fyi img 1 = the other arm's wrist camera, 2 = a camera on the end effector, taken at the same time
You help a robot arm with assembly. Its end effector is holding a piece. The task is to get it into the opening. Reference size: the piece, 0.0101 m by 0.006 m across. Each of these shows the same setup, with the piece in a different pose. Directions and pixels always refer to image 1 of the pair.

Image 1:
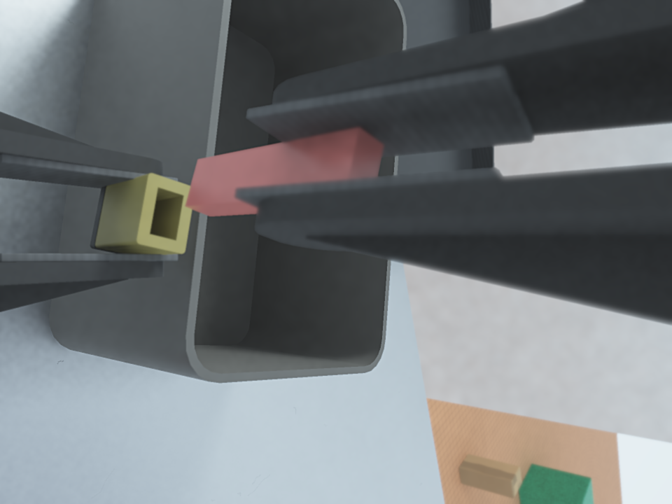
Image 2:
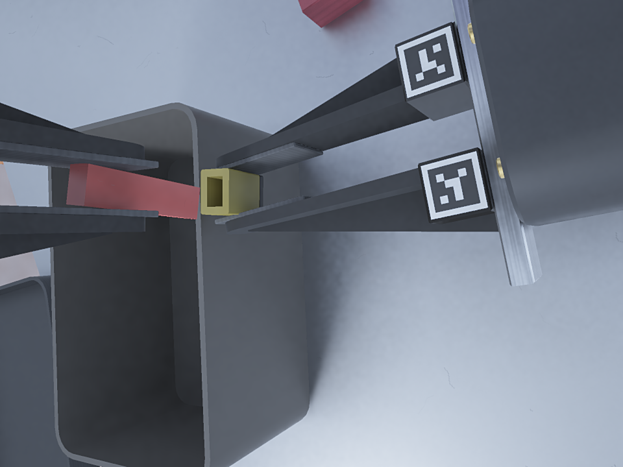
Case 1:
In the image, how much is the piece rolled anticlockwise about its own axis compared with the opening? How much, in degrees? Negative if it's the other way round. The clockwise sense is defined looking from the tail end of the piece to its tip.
-5
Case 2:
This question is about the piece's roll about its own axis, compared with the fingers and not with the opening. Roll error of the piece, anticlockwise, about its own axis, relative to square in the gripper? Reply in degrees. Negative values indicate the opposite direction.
-5
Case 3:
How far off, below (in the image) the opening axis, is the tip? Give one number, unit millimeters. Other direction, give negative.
-4
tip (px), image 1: [204, 188]

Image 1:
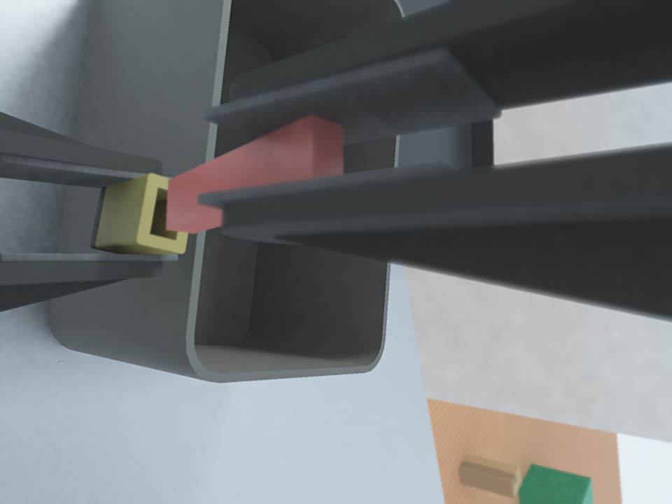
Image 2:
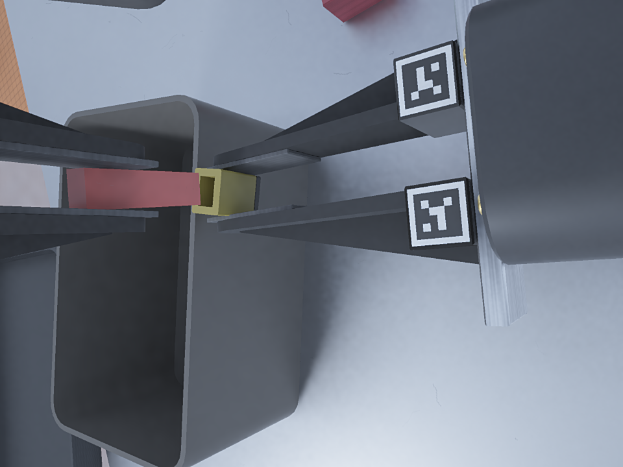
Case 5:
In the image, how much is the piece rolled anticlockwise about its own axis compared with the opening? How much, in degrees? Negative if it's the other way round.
+6
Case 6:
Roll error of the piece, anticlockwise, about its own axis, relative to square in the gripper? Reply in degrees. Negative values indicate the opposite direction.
0
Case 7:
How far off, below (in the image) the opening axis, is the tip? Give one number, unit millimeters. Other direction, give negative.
-1
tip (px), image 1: [181, 207]

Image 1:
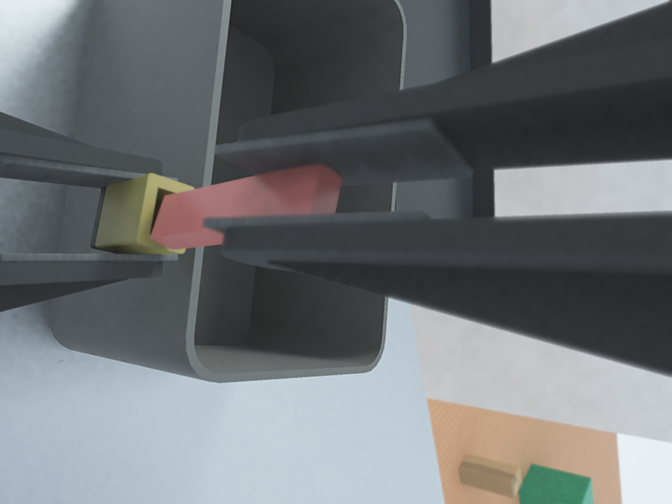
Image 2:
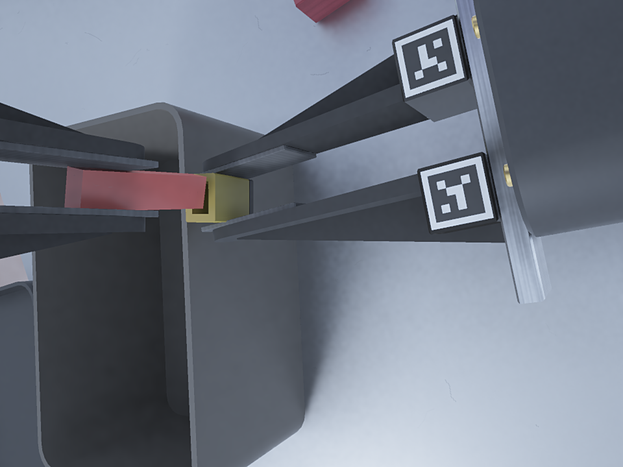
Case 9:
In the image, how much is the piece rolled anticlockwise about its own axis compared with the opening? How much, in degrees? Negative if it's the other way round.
-11
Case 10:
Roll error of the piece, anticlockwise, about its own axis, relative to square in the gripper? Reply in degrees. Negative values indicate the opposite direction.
-12
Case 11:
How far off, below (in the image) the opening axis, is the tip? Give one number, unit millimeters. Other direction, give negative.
+2
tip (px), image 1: [168, 222]
